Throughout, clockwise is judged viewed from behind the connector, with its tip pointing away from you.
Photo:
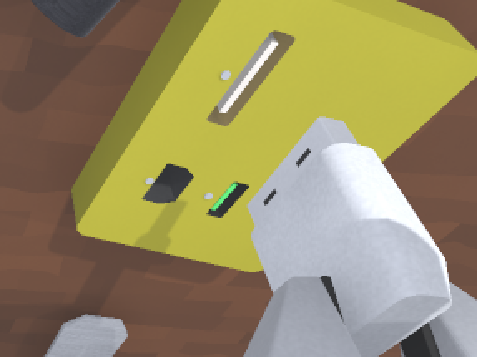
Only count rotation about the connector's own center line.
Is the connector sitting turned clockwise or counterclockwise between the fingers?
Clockwise

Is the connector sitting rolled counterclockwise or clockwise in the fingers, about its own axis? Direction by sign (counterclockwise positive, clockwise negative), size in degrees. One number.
-12

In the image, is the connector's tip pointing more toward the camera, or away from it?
Away
